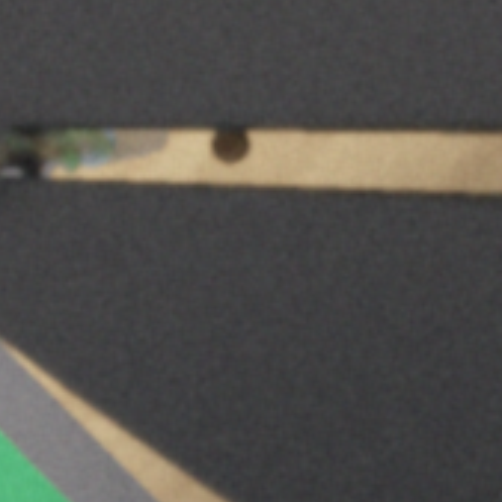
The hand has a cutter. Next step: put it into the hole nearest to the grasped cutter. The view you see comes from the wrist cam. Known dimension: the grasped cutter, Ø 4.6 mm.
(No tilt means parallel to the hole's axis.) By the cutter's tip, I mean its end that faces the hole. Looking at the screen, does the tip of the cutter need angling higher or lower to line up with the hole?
Lower

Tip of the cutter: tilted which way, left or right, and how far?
2° to the left

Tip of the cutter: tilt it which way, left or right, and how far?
2° to the right

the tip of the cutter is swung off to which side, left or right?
left

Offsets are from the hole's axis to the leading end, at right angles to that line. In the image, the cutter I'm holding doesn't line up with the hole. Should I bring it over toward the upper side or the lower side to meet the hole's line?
lower

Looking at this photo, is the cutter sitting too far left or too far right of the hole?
It's sitting too far left.

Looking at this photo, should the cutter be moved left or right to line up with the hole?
It should be moved right.

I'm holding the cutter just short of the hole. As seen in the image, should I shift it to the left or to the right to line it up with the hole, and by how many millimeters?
To the right, 4 mm
